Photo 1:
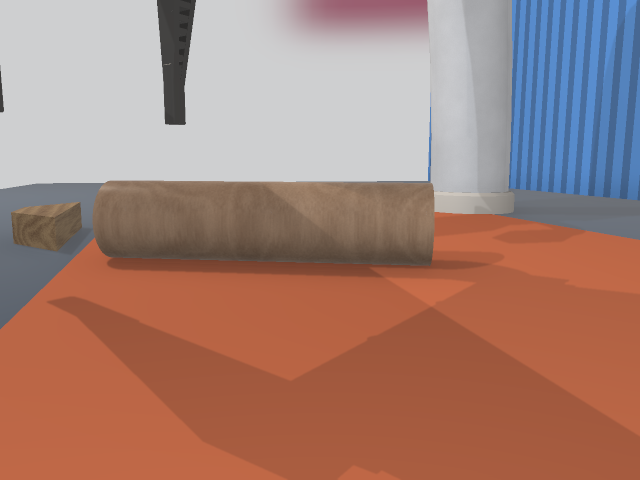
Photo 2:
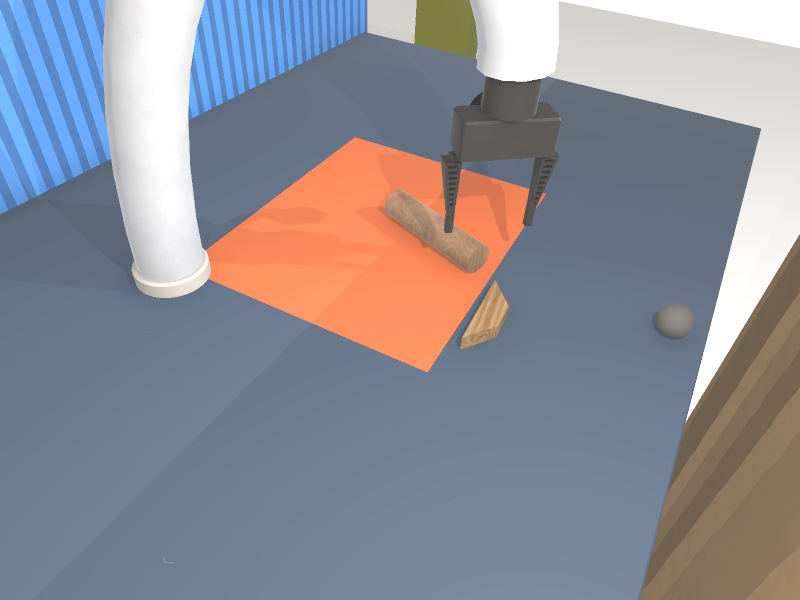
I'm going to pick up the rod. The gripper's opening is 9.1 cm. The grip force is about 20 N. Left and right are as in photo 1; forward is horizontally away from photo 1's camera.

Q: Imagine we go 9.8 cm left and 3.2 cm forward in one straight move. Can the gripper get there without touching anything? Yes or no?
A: Yes
